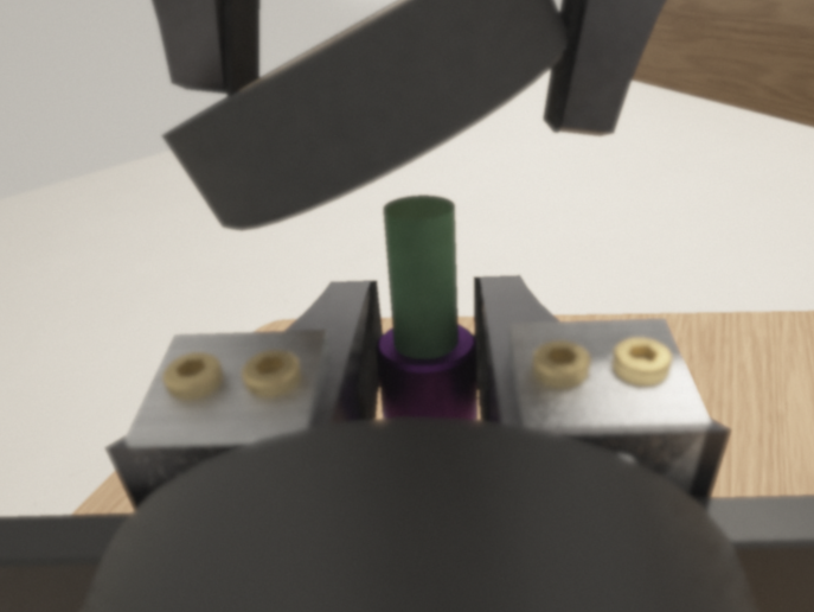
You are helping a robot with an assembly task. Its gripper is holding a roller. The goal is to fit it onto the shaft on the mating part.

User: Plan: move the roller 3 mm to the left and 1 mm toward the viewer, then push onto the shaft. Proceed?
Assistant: No. That move goes the wrong way. Swing the roller's rear end 24° to the right and 4° toward the viewer, pivoting on its leading end. Move the roller 3 mm to the right and 1 mm toward the viewer. Then push it straight on.
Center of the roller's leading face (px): [390, 131]
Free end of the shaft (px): [418, 206]
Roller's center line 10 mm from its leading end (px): [350, 55]
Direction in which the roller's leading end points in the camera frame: [0.45, 0.80, 0.41]
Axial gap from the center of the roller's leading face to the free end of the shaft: 10 mm
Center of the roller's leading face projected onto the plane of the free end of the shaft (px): [395, 204]
